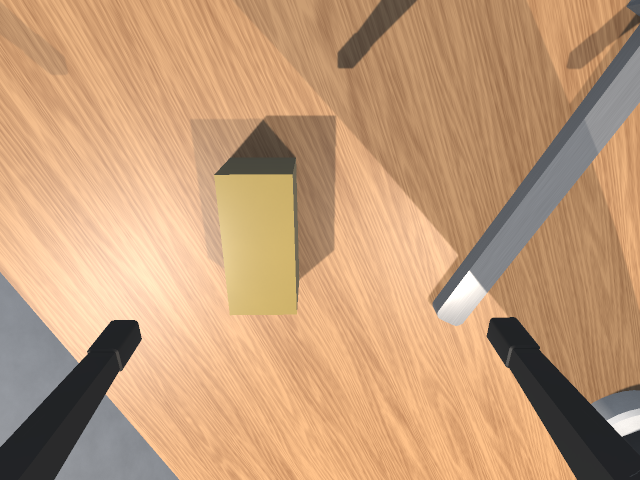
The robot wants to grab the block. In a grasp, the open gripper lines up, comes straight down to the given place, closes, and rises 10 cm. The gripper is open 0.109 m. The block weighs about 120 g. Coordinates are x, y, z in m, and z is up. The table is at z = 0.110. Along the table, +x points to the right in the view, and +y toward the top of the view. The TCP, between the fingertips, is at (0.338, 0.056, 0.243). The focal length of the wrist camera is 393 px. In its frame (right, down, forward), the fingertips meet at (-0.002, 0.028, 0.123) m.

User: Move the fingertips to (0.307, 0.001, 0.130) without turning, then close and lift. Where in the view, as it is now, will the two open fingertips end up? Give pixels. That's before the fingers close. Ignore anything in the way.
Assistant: (179, 294) and (351, 292)

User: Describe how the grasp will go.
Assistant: It's held firmly, and lifts cleanly.

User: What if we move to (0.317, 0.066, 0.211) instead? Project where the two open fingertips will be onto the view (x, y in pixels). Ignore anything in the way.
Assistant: (112, 258) and (401, 256)

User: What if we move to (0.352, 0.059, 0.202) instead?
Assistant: (215, 261) and (482, 260)

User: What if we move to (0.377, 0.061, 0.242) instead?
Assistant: (263, 314) and (610, 311)

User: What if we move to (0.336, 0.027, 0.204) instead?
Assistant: (183, 331) and (434, 329)

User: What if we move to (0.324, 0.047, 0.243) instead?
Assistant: (102, 354) and (440, 351)

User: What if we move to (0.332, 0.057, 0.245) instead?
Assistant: (117, 334) and (472, 331)
